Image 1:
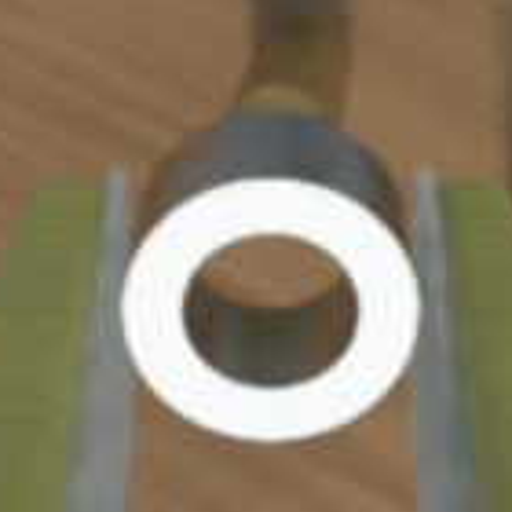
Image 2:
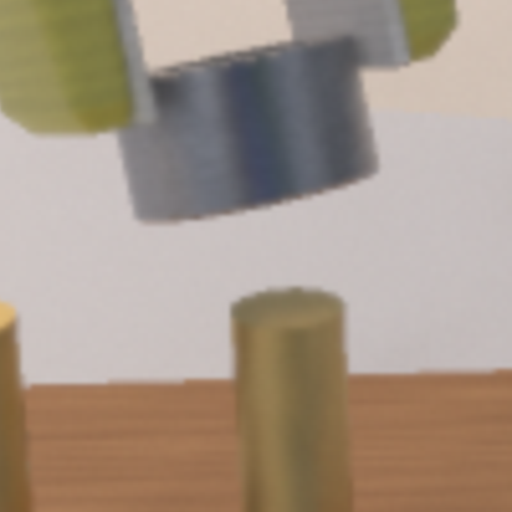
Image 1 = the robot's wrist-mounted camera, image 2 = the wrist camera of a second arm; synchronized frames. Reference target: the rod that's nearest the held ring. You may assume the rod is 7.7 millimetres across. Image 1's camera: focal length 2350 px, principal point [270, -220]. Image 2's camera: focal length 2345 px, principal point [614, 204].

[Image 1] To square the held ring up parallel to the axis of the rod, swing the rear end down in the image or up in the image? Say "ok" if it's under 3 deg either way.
Up
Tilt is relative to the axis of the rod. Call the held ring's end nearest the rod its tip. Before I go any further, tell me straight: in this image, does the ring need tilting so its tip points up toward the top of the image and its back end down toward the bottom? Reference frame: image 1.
No
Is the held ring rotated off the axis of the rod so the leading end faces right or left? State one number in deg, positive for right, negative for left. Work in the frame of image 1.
-3.9
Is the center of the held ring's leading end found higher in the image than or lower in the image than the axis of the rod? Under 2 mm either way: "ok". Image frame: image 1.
Lower
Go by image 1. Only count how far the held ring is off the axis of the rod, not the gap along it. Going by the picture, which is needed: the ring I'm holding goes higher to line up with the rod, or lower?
higher
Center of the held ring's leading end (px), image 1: [270, 230]
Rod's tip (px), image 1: [278, 144]
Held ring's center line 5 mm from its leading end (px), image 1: [270, 272]
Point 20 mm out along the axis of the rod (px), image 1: [254, 222]
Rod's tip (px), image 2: [287, 307]
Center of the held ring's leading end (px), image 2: [259, 195]
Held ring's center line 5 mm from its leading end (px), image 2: [243, 123]
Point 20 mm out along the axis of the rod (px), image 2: [273, 19]
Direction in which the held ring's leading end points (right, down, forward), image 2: [0.19, 0.97, 0.14]
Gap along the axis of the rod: 6.9 mm
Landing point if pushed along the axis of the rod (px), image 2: [264, 290]
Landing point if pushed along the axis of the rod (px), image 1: [278, 203]
